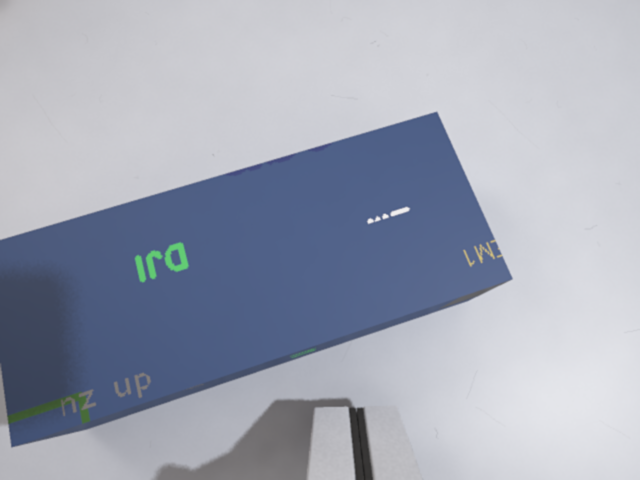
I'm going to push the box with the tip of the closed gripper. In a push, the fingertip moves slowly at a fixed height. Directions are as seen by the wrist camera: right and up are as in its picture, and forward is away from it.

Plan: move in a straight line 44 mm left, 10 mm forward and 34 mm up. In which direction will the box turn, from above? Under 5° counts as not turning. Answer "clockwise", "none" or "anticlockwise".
clockwise

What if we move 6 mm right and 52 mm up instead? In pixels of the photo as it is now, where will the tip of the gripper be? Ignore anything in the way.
(377, 238)
